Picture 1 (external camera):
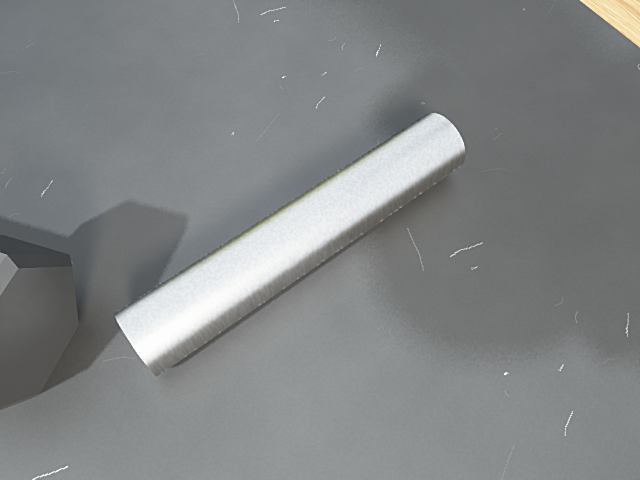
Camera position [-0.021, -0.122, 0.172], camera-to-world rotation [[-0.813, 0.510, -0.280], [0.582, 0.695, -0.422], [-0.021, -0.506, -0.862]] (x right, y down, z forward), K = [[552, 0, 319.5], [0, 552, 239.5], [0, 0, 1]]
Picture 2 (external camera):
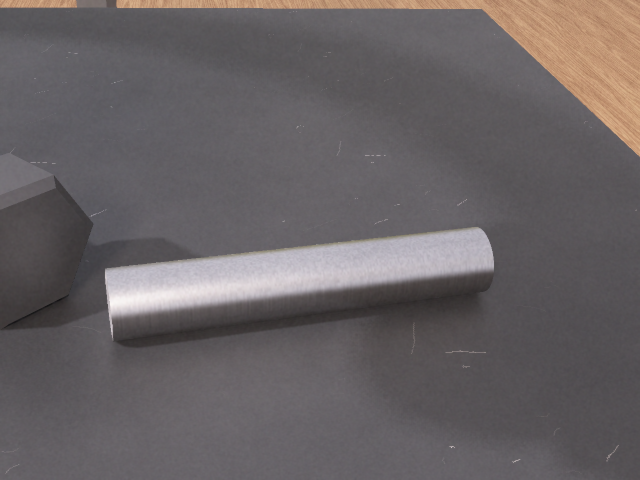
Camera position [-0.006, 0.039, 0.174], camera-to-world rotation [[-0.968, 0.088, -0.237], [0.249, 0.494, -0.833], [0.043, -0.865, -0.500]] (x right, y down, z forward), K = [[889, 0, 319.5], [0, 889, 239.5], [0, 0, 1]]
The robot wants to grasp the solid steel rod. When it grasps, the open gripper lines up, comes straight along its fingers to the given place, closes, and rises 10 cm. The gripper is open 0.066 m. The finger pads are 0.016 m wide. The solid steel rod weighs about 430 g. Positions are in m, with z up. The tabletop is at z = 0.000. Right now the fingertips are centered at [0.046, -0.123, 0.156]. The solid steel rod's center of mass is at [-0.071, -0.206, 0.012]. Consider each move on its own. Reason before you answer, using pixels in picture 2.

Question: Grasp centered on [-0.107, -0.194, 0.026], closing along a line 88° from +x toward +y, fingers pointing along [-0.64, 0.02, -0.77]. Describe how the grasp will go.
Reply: Open fingertips: [392, 205] and [454, 308]
Their height above the table: 0.026 m
Way in: clear.
The fingers overlap it by 0.003 m from their tips.
They meet a corner or a slope.
That's too steep for friction to hold.
Answer: It slips out as the fingers close.

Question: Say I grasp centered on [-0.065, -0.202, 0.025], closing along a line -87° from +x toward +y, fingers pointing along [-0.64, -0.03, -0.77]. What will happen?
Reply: Open fingertips: [265, 208] and [320, 311]
Their height above the table: 0.025 m
Way in: clear.
The fingers overlap it by 0.005 m from their tips.
They meet a corner or a slope.
That's too steep for friction to hold.
Answer: It slips out of the fingers as they lift.
